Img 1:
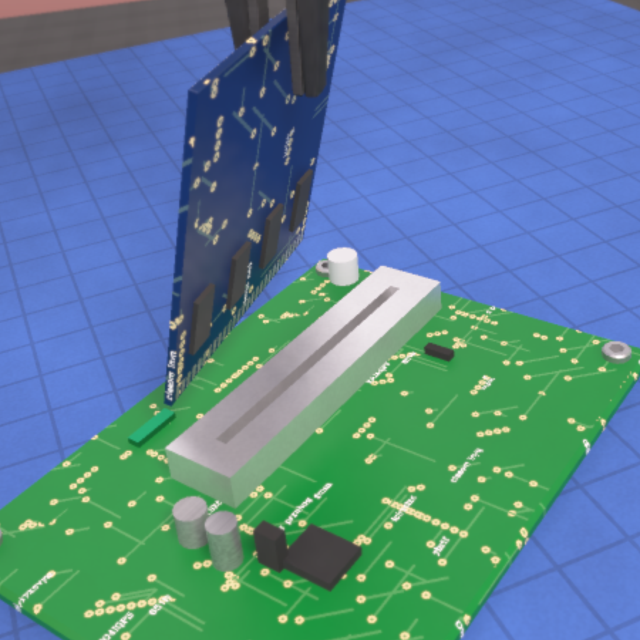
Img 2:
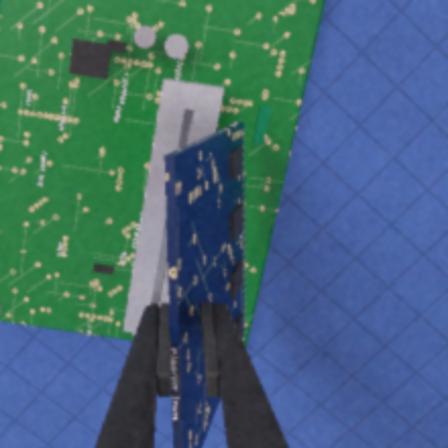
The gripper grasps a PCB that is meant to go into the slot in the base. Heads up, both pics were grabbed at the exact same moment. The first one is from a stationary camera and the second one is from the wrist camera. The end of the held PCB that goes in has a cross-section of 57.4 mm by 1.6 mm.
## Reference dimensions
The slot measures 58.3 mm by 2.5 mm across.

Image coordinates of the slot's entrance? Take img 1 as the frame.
(316, 356)

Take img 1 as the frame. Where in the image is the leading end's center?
(240, 313)

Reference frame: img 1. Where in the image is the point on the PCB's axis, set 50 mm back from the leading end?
(268, 110)

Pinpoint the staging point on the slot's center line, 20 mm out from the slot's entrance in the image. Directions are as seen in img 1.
(306, 269)

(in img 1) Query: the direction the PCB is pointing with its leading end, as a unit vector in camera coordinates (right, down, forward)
[-0.15, 0.77, 0.62]

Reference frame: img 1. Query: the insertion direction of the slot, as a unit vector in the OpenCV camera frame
[0.09, 0.88, 0.47]

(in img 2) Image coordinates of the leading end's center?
(242, 232)

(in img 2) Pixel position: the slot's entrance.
(170, 217)

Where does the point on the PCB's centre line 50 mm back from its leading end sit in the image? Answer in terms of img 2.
(199, 296)

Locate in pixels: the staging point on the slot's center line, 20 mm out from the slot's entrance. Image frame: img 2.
(173, 241)

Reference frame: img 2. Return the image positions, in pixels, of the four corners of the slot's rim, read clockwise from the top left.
(184, 108), (194, 110), (157, 315), (149, 314)

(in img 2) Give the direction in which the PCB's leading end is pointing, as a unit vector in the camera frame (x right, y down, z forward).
[0.32, -0.21, 0.93]

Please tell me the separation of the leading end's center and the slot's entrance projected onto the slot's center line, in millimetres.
4 mm

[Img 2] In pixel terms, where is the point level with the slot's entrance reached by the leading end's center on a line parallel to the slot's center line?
(239, 227)

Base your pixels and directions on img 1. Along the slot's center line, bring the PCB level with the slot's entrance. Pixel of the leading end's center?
(243, 331)

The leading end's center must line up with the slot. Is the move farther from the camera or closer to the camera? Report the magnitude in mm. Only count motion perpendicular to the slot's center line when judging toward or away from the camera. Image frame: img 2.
closer, 8 mm

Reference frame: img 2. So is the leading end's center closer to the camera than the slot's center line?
no

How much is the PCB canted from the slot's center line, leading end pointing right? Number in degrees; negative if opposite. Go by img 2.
15

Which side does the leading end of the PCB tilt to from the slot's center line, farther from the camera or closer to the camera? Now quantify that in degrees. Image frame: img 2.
farther, 8°

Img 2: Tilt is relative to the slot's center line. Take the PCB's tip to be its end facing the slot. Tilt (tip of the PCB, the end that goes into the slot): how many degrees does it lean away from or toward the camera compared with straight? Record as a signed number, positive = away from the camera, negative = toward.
8°

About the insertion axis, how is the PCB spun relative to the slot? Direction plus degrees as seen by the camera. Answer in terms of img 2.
CCW 12°

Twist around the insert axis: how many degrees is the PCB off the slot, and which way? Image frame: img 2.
12°, counterclockwise

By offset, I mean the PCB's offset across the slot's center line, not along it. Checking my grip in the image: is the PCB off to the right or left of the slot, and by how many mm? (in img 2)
Right, 17 mm

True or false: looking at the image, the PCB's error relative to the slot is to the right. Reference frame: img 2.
True

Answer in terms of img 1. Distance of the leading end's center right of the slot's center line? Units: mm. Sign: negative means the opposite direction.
-14
